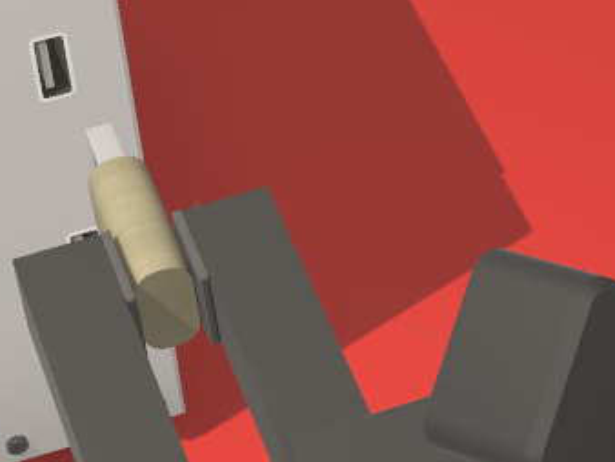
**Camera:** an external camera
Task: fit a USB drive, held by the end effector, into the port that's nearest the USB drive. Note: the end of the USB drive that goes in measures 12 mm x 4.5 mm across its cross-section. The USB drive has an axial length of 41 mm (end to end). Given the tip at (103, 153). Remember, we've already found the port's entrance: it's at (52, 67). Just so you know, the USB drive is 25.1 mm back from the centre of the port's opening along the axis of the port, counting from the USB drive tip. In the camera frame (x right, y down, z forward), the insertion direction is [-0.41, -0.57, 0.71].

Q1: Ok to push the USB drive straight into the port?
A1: No. Move the USB drive 2 mm left and 1 mm to the near side. Then slide it straight in.
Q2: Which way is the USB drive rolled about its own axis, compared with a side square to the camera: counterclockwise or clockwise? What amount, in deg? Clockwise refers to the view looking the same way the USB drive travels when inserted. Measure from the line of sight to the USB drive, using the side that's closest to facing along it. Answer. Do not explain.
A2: 8 degrees clockwise
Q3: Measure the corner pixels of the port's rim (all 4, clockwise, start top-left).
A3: (32, 42), (62, 34), (72, 91), (43, 99)
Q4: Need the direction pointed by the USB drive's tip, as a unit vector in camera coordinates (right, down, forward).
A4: [-0.41, -0.56, 0.72]
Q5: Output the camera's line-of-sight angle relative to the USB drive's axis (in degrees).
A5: 39
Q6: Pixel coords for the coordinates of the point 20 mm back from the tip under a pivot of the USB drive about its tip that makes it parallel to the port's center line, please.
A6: (133, 227)
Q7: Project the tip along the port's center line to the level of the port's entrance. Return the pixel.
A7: (67, 65)
